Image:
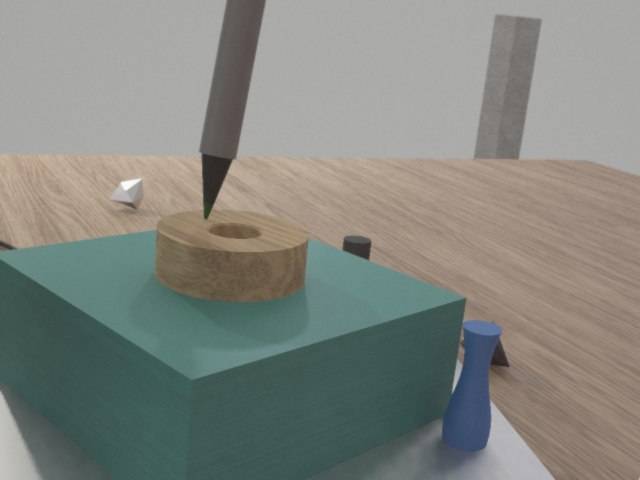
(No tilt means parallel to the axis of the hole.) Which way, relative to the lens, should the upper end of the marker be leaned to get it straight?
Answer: Toward the lens
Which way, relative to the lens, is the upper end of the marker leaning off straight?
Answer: Away from the lens
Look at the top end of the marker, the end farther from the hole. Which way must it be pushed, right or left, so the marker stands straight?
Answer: Left
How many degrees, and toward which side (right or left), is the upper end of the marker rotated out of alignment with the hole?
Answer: 7° to the right
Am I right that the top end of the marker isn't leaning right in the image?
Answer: No
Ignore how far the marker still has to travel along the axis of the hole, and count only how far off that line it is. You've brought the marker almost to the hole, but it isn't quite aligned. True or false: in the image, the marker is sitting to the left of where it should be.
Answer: True
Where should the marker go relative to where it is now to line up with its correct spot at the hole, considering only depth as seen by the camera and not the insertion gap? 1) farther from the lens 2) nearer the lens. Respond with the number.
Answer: 2
